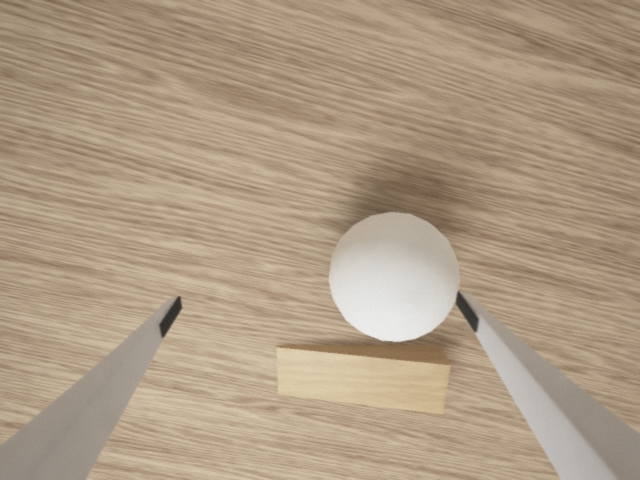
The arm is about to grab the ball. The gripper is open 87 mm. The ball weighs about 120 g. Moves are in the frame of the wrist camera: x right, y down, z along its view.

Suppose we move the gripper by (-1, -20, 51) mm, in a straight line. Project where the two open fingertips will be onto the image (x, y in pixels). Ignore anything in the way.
(221, 239) and (414, 236)

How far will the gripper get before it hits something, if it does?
All the way

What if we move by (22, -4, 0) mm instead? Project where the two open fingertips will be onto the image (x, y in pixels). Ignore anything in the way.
(252, 290) and (526, 286)

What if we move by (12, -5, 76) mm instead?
(259, 268) and (427, 265)

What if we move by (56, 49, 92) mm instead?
(342, 362) and (497, 359)

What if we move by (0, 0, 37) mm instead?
(213, 287) and (424, 284)

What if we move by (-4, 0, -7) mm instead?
(159, 305) and (450, 301)

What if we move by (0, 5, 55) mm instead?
(224, 294) and (413, 291)

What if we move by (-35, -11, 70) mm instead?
(162, 257) and (336, 255)

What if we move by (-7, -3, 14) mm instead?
(176, 286) and (421, 282)
